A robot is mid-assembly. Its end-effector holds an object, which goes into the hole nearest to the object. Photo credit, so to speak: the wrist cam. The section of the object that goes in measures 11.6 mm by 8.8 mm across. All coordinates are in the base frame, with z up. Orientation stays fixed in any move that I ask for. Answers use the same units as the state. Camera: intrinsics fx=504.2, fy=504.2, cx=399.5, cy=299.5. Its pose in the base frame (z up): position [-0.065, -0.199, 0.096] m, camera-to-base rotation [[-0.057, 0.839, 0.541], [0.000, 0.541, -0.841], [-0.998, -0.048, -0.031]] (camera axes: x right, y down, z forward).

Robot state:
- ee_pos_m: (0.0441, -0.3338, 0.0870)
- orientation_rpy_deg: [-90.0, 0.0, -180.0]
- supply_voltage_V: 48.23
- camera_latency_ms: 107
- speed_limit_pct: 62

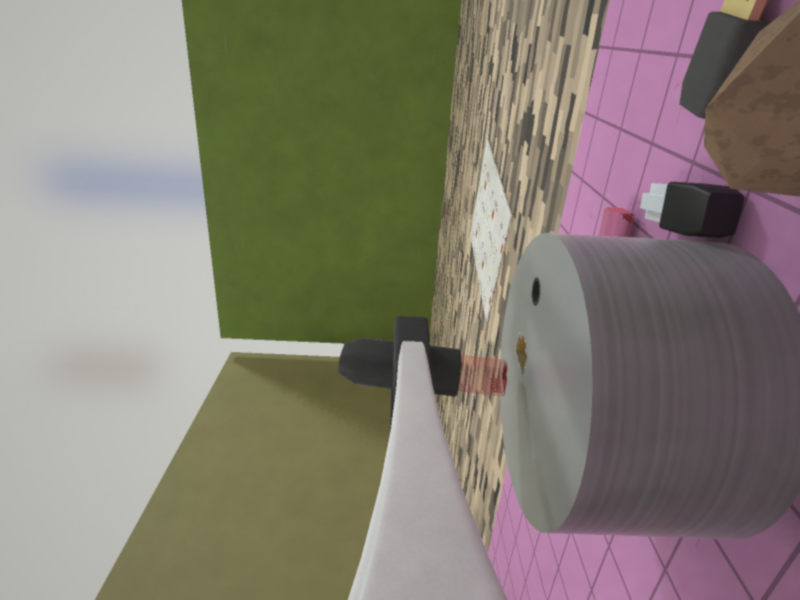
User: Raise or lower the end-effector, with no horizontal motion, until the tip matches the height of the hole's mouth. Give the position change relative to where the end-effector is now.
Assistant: (0.0000, 0.0000, -0.0052)
